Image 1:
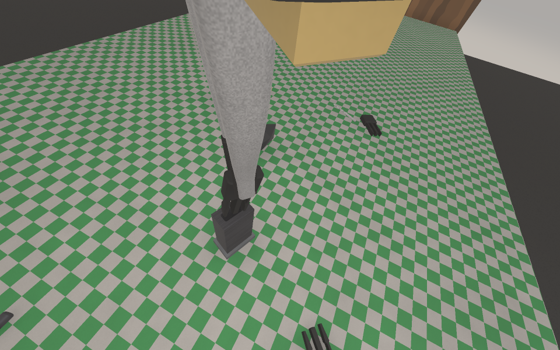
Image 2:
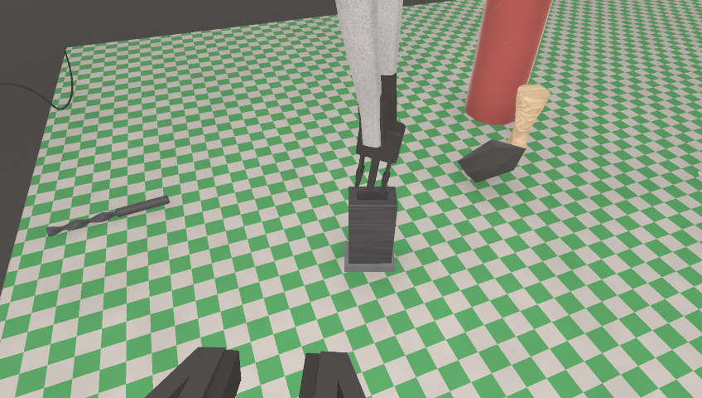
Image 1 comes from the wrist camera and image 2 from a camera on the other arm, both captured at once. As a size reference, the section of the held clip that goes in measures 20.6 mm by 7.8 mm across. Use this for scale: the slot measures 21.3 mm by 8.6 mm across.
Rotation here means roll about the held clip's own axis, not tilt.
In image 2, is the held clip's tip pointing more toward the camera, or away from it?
away
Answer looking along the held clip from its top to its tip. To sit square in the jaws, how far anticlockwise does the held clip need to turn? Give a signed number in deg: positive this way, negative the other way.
-6
